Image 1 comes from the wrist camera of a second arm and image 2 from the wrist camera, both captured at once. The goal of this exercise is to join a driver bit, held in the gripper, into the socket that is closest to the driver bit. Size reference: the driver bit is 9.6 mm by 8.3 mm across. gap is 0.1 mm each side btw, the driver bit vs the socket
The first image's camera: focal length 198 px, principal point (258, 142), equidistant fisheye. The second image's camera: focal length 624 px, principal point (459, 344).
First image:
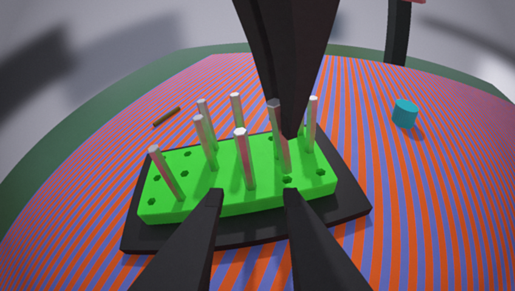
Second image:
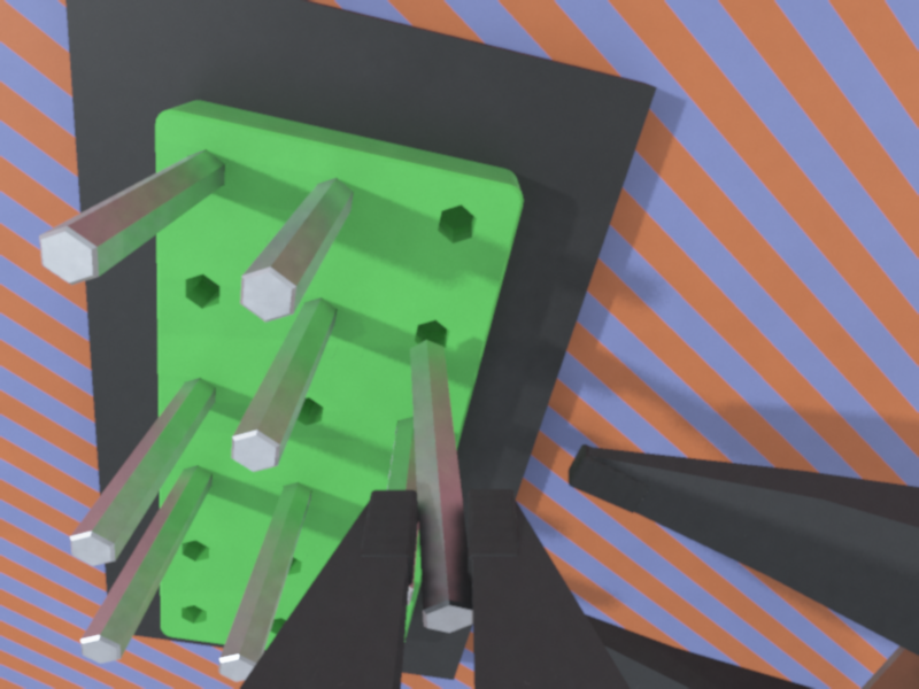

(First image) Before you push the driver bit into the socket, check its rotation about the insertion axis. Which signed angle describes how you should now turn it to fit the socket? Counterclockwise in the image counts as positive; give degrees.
-13°
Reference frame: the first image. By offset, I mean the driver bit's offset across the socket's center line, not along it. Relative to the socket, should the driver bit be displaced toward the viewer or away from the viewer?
Toward the viewer
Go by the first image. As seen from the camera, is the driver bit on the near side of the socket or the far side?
far
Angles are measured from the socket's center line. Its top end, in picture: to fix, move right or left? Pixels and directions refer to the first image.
right
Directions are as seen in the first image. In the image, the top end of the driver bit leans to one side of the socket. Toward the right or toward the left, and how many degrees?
Toward the left, 6°
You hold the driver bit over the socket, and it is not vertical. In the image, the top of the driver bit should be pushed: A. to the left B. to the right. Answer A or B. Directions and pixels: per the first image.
B
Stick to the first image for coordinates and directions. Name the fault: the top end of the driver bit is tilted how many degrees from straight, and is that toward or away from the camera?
9 degrees toward the camera
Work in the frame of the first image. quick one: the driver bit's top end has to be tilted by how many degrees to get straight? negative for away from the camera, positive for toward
-9°
